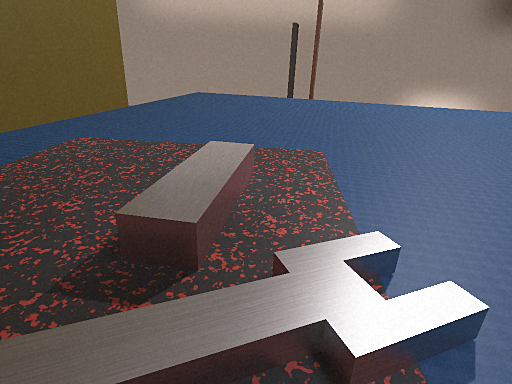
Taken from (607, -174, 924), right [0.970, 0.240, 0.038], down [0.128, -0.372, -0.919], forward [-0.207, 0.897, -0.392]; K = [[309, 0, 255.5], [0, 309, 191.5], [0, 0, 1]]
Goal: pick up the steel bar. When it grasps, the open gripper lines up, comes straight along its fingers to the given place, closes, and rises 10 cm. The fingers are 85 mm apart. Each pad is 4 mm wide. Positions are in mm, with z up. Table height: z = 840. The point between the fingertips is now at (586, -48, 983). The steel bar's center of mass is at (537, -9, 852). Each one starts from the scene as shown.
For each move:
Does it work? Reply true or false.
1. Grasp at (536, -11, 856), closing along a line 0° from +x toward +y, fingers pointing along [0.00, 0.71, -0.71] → true
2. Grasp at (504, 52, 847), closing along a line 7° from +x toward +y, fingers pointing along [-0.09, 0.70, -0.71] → false
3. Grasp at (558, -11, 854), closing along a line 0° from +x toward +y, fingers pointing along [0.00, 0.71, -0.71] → true
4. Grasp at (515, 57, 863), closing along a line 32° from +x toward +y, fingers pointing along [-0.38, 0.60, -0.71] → false
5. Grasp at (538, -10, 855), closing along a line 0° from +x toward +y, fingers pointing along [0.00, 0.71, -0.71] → true
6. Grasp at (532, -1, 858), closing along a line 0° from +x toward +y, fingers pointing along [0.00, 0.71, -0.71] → true
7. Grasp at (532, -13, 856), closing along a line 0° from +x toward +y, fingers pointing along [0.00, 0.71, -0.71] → true
